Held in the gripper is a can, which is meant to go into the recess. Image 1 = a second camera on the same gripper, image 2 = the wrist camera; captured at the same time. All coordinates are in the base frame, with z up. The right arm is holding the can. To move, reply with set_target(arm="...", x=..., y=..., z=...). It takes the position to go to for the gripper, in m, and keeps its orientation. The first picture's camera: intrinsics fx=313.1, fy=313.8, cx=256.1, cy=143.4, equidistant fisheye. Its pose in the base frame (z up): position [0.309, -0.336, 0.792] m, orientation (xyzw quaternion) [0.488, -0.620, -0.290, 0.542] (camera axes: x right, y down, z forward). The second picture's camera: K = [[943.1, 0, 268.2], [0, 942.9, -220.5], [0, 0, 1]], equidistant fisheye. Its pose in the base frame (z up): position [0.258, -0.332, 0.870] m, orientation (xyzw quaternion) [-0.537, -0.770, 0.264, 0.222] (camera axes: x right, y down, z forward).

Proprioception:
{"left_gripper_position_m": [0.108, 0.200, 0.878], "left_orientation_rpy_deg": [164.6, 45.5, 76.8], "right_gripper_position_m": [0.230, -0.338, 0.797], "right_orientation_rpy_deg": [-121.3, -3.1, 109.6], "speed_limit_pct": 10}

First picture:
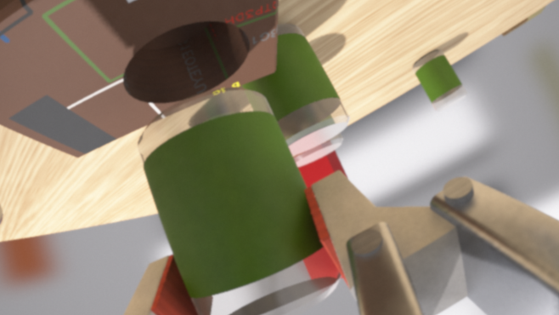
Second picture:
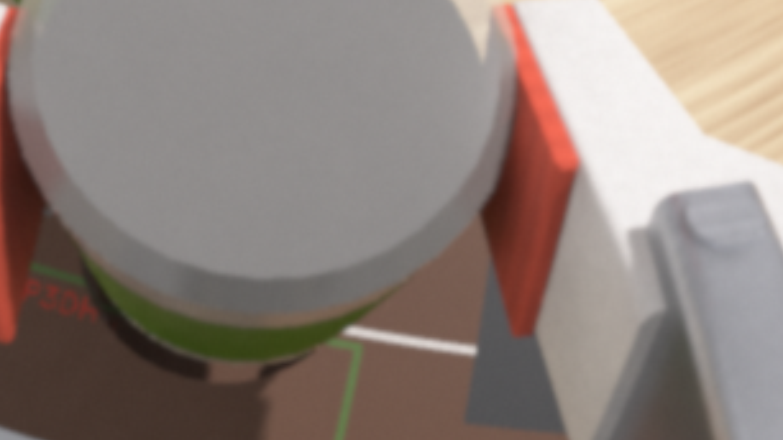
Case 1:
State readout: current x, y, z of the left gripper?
[0.108, 0.200, 0.878]
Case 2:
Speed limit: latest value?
10%
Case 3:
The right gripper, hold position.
set_target(arm="right", x=0.230, y=-0.338, z=0.797)
